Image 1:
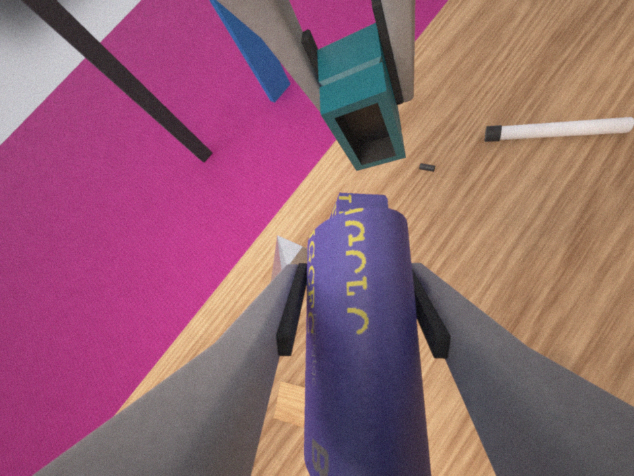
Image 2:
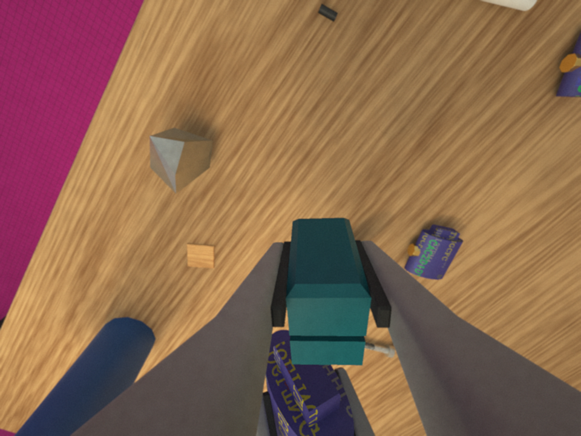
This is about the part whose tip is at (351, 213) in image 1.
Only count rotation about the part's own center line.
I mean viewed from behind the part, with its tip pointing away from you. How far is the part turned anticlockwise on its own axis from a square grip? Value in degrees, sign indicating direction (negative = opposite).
-10
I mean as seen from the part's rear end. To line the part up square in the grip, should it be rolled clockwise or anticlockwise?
Anticlockwise
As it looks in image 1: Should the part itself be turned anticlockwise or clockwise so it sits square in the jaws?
Anticlockwise
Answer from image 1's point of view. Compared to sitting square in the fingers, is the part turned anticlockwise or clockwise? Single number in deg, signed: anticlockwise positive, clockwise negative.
-10
